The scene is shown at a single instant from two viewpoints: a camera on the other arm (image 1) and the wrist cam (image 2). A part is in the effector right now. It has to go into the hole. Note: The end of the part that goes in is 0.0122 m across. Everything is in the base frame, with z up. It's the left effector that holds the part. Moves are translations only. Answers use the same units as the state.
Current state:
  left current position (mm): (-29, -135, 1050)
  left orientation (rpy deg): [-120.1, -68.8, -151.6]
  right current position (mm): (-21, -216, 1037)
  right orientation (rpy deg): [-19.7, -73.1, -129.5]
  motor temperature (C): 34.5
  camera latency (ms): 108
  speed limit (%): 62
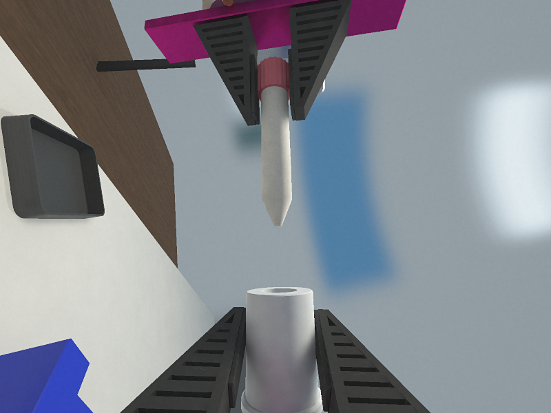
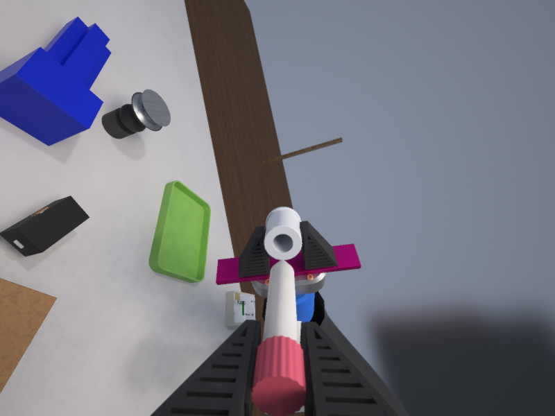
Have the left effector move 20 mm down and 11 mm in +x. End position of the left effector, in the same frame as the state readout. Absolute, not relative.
(-18, -135, 1030)
